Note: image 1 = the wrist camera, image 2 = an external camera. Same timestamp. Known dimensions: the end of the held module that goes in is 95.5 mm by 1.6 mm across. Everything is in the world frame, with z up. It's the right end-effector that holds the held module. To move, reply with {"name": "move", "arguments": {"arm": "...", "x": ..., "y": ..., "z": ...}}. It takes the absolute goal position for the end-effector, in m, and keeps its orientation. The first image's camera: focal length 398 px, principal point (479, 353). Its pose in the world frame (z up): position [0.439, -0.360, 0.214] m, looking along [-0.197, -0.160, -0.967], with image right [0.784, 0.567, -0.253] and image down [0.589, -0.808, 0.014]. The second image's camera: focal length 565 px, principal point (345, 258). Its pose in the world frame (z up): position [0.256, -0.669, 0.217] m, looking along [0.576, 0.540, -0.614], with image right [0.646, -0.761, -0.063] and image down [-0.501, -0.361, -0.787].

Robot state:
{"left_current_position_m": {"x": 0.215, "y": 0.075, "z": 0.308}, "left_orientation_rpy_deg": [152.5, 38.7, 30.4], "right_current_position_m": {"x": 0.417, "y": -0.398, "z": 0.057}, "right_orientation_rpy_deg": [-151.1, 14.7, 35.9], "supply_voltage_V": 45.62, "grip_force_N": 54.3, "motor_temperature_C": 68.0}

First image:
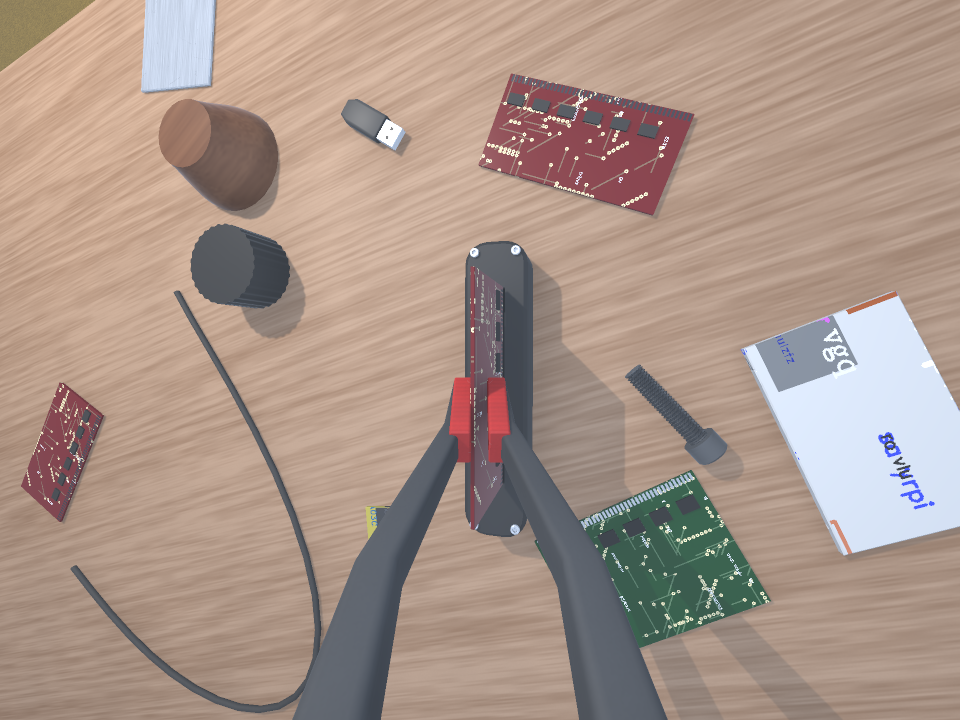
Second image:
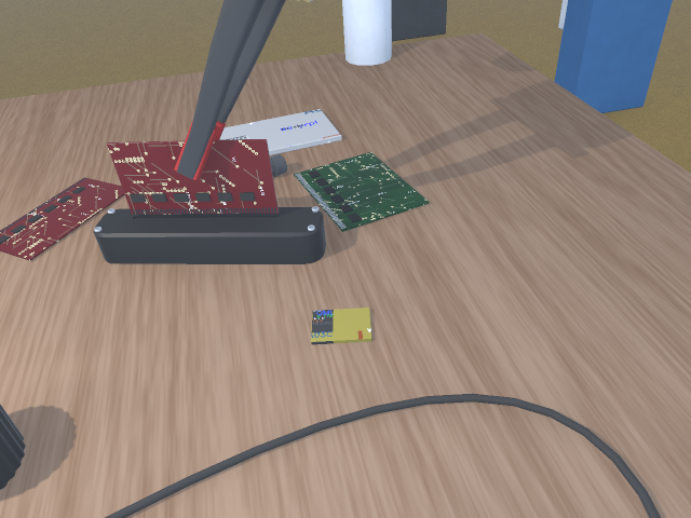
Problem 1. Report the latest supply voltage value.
45.62 V
